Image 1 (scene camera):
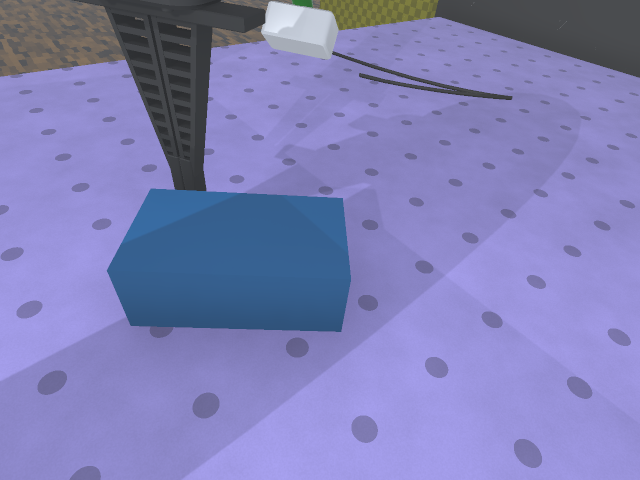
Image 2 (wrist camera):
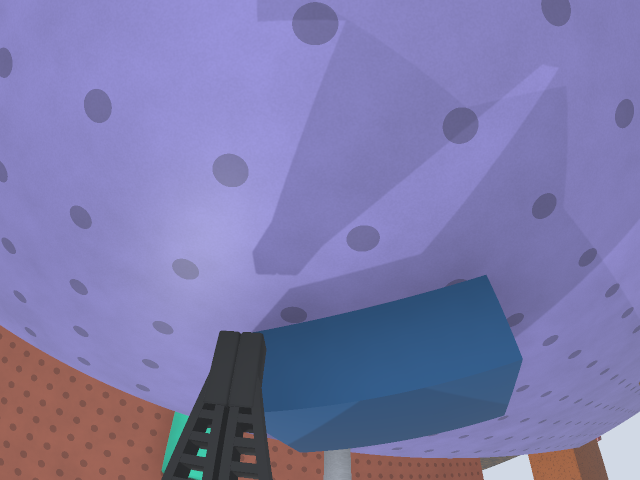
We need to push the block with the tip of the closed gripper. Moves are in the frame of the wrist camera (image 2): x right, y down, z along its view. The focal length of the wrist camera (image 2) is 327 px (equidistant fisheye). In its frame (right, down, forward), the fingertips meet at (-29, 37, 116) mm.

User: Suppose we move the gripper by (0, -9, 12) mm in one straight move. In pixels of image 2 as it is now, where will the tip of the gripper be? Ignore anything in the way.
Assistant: (249, 309)

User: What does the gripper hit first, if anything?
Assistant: Nothing

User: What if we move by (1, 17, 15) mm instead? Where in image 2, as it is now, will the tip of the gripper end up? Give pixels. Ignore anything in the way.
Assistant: (255, 368)

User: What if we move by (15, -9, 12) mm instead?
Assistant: (284, 312)

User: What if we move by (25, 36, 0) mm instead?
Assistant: (310, 424)

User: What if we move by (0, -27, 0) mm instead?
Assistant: (241, 269)
